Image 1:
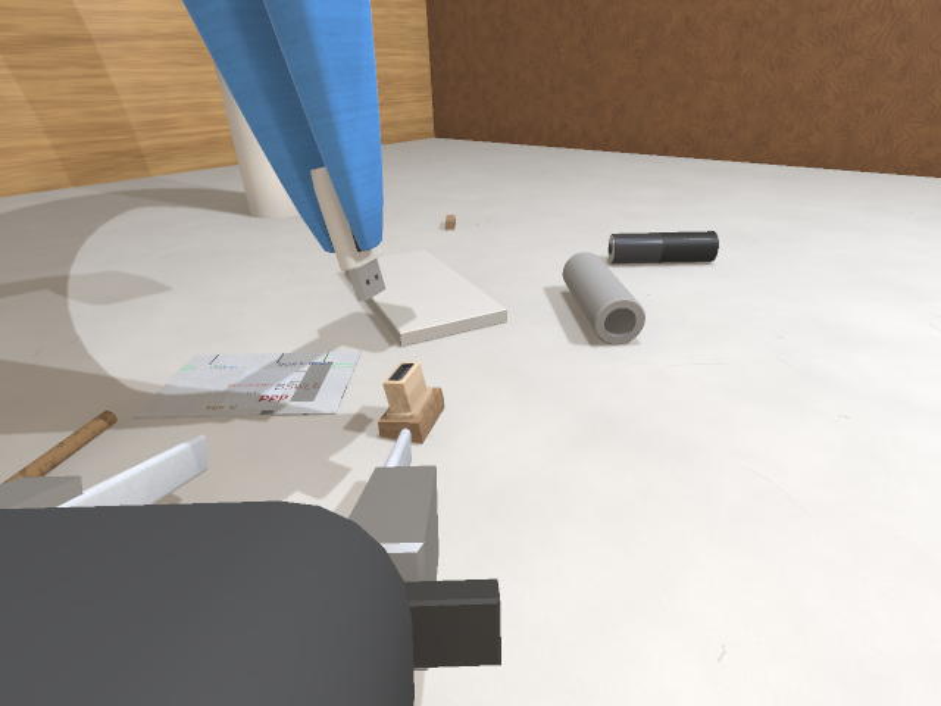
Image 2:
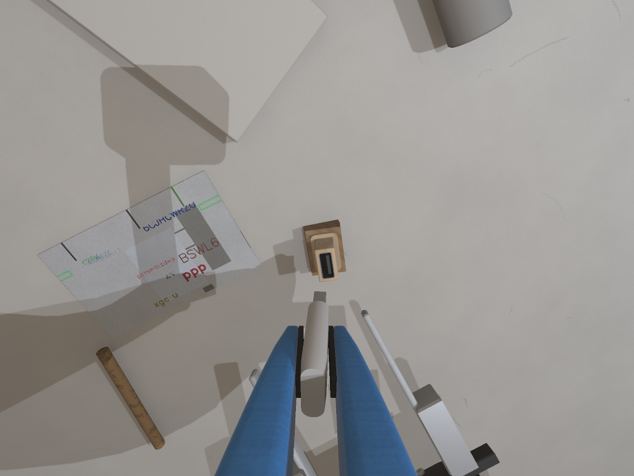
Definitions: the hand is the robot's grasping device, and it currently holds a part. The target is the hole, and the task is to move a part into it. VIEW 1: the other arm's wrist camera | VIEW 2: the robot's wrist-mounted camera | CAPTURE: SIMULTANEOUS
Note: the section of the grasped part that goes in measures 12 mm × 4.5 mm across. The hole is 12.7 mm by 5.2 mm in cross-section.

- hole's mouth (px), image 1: [401, 371]
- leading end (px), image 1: [372, 295]
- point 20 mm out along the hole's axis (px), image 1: [388, 324]
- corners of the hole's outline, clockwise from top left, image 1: [402, 363], [414, 363], [400, 380], [388, 380]
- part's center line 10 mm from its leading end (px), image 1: [363, 268]
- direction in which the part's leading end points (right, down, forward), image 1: [0.22, 0.90, 0.38]
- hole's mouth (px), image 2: [326, 265]
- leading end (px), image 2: [320, 304]
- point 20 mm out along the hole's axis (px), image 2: [327, 288]
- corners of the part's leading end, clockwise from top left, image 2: [314, 290], [326, 291], [325, 318], [314, 318]
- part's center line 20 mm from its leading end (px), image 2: [317, 337]
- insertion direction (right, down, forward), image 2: [0.00, -0.41, 0.91]
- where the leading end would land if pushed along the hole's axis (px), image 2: [319, 266]
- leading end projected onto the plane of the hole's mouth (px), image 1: [393, 371]

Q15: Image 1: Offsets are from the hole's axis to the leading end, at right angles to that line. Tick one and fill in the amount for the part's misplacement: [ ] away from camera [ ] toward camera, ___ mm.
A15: Away from camera, 1.9 mm

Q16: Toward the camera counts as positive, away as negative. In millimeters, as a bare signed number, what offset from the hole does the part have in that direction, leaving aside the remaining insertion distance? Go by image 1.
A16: -1.9

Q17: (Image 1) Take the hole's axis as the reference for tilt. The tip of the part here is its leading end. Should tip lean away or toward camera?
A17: away

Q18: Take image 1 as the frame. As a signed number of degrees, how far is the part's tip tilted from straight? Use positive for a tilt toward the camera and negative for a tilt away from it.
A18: +3°

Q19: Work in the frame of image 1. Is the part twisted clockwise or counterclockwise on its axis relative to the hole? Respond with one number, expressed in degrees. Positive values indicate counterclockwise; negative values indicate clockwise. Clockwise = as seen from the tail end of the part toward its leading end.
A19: -8

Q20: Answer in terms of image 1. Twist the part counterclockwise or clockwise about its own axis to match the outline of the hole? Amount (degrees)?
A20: 8° counterclockwise

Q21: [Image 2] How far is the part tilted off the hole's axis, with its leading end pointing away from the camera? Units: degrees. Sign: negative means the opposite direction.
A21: +2

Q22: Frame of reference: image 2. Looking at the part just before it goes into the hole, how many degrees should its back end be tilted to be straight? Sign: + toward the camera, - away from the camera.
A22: -2°
